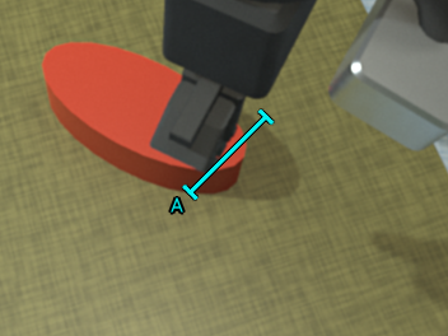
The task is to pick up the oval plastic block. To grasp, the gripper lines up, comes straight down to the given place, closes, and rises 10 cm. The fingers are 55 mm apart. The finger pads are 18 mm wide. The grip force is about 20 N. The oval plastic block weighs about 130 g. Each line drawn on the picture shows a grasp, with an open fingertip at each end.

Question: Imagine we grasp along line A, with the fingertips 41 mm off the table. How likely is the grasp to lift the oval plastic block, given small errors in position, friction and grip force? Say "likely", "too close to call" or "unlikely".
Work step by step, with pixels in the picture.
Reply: Open fingertips: (190, 192) and (265, 116)
Way in: clear.
Between the pads: nothing. They close 8 mm short of it.
Answer: unlikely
